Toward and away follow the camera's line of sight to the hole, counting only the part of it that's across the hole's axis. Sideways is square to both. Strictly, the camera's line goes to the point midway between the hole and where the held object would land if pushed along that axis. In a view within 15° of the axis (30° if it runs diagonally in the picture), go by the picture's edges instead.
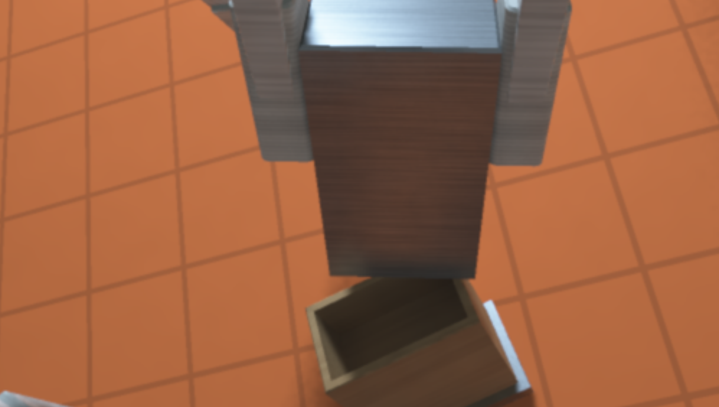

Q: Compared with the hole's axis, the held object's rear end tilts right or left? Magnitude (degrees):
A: Right, 20.1 degrees

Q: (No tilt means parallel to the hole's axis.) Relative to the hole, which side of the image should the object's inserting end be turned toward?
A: Right

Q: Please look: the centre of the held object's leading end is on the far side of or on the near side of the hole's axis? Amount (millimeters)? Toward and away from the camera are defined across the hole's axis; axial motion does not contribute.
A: Far side, 7 mm

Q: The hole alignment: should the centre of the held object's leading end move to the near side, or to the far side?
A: Near side

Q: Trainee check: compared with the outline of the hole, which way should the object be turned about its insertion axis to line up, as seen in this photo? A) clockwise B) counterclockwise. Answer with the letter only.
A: B

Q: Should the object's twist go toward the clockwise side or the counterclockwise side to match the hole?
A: counterclockwise

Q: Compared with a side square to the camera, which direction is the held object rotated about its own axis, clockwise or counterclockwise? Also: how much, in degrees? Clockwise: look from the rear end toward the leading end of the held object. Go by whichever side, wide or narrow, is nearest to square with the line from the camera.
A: Clockwise, 2.2 degrees

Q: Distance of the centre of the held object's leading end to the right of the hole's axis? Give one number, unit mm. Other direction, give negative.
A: 12

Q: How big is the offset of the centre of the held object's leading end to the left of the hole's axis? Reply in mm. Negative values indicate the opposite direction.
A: -12

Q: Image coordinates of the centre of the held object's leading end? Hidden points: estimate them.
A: (403, 248)

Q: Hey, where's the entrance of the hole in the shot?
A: (387, 314)

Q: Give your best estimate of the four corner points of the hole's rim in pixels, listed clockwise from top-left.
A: (313, 311), (440, 251), (468, 317), (331, 381)

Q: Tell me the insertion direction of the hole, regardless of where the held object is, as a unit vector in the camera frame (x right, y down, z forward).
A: [0.32, 0.56, 0.77]

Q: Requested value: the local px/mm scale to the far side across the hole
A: 3.8

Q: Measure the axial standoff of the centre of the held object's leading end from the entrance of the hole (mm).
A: 6 mm

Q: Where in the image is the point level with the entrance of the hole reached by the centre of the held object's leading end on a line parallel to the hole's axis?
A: (411, 260)
